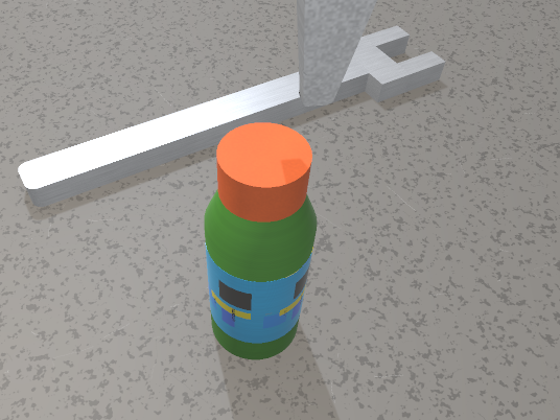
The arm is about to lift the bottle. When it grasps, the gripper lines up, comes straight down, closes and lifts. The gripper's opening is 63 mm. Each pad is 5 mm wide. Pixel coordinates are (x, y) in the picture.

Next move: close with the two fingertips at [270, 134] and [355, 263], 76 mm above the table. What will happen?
It slips out as the fingers close.
